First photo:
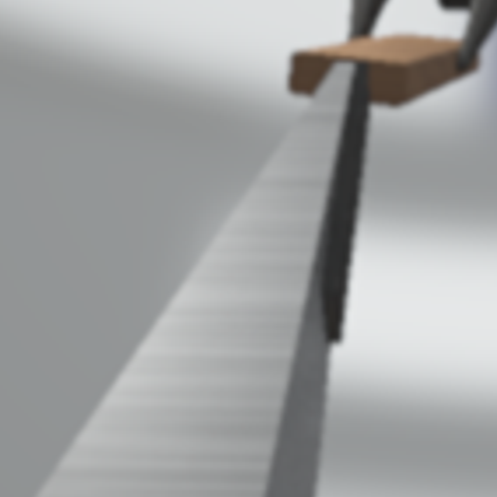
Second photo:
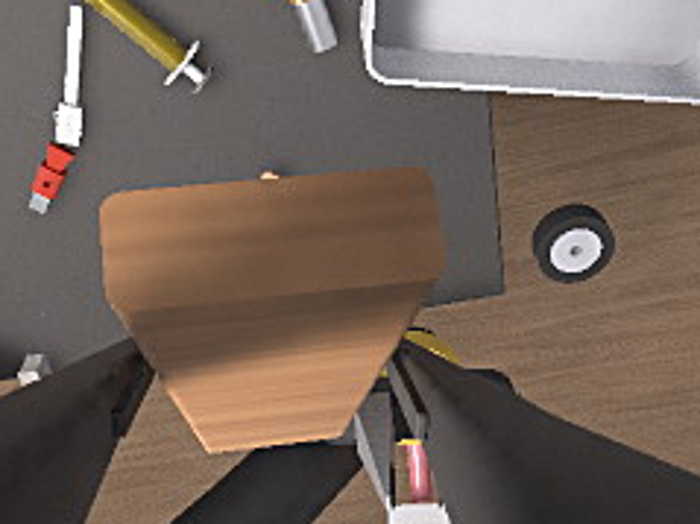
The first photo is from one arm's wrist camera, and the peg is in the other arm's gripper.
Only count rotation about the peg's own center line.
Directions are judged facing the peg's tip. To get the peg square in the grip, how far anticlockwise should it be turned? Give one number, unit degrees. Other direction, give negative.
8
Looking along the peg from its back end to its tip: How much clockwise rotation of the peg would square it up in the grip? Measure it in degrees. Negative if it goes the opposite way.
8
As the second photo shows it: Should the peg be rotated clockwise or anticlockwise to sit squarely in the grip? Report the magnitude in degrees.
8 degrees clockwise
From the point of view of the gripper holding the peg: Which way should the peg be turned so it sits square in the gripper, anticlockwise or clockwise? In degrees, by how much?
8 degrees clockwise
